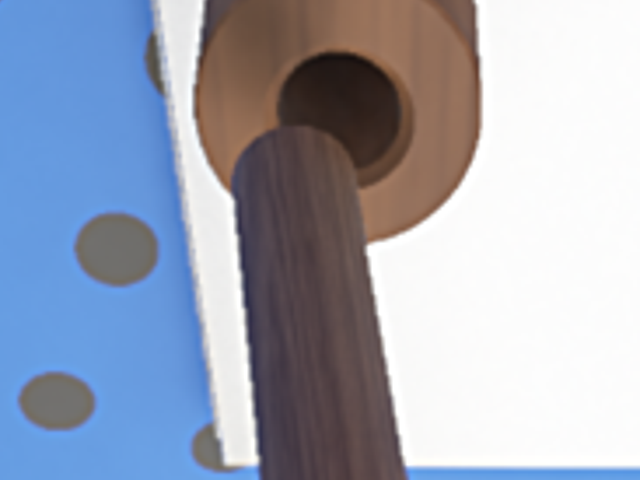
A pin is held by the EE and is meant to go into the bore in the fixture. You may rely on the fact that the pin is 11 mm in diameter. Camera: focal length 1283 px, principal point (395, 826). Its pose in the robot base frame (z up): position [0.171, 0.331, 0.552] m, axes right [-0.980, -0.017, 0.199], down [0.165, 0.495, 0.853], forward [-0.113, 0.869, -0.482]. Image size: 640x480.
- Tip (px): (293, 186)
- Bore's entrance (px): (339, 121)
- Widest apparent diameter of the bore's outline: 127 px
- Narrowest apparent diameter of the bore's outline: 120 px
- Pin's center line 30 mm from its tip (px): (326, 430)
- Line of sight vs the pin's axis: 34°
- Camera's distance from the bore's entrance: 13.3 cm
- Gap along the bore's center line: 9.2 mm
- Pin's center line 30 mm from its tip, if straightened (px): (281, 434)
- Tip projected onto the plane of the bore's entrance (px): (297, 123)
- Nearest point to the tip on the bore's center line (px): (337, 185)
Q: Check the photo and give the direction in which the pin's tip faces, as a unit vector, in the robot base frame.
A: [-0.08, 0.01, -1.00]
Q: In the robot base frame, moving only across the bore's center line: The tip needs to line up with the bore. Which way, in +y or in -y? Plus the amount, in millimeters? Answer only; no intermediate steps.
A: -y, 0.2 mm
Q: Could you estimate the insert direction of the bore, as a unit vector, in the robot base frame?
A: [-0.19, 0.00, -0.98]
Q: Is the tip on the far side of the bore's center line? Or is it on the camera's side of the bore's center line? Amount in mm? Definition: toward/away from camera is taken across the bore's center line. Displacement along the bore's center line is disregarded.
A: Far side, 0.5 mm
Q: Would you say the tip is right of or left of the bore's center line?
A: Left
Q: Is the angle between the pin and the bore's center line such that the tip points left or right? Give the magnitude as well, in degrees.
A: Left, 7°
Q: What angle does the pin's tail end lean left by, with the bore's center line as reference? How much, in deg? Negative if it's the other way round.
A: -7
